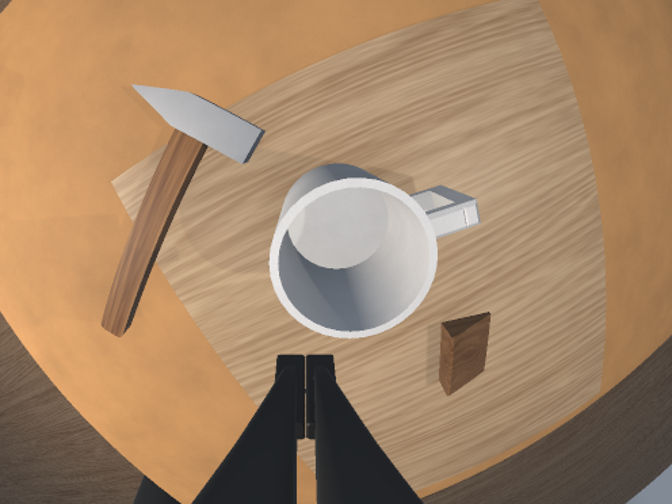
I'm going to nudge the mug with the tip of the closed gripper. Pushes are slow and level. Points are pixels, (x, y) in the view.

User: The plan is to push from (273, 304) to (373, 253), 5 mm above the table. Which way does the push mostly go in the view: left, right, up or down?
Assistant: right

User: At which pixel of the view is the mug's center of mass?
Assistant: (355, 230)

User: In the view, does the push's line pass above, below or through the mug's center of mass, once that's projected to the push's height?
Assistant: Below it

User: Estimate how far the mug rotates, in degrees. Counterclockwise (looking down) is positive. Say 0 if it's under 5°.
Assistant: 44
